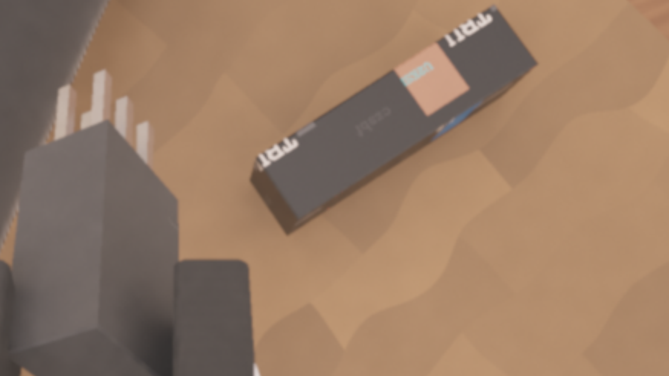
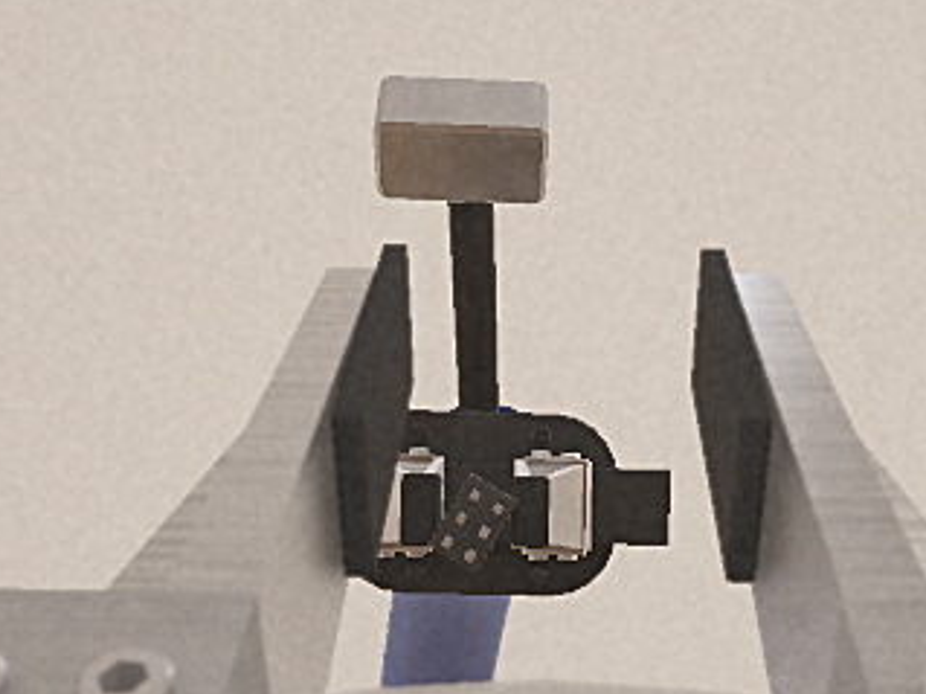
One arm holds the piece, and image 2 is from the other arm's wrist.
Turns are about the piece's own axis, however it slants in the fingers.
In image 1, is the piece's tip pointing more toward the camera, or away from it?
away
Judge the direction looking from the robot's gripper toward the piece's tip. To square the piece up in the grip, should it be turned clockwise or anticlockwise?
clockwise
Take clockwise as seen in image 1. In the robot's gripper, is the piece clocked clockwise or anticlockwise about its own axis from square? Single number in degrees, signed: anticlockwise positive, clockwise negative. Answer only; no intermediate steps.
29
